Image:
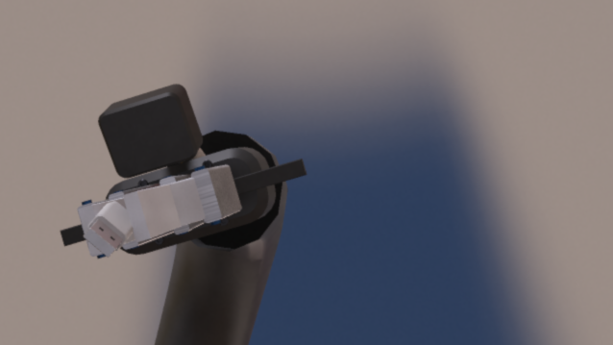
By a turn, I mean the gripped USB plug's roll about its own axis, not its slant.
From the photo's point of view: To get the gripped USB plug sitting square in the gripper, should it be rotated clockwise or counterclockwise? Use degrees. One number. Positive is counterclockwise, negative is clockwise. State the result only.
-31.2
